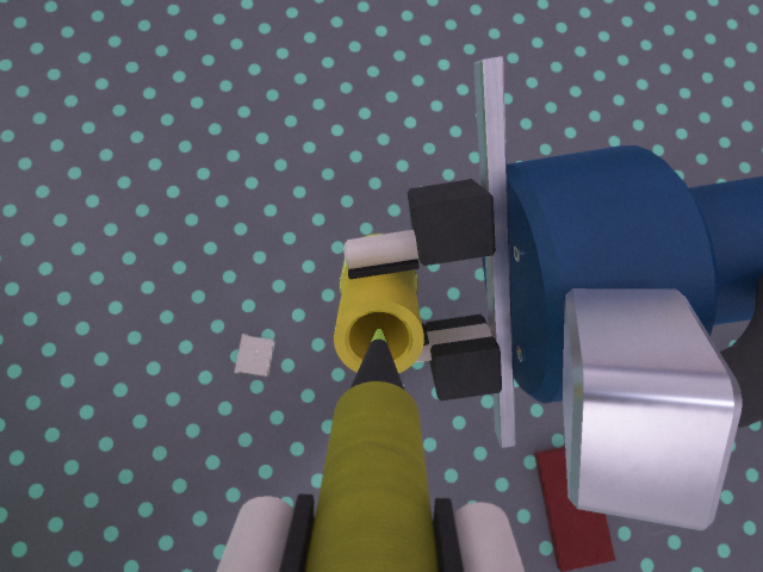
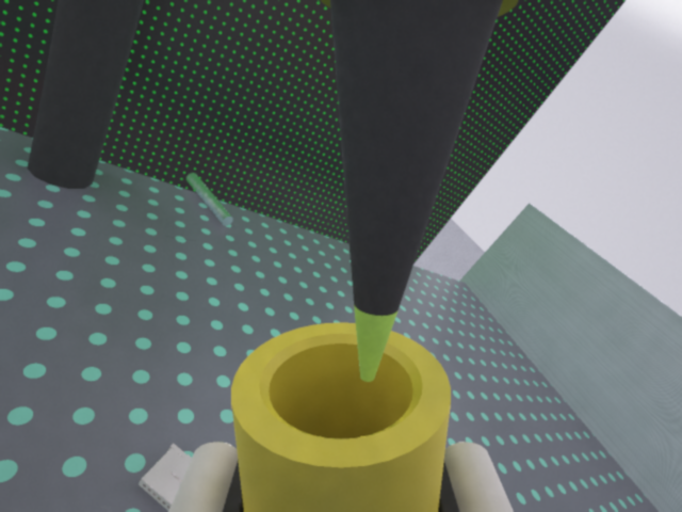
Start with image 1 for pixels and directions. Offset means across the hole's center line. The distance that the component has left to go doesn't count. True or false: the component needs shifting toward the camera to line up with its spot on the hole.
False
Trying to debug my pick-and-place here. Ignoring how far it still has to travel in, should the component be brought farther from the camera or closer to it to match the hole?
Farther
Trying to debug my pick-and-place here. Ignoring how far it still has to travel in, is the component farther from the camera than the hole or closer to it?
Closer
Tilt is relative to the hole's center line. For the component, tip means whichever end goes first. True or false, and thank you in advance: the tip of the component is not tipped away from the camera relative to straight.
False
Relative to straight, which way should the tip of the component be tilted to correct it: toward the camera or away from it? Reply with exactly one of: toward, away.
toward
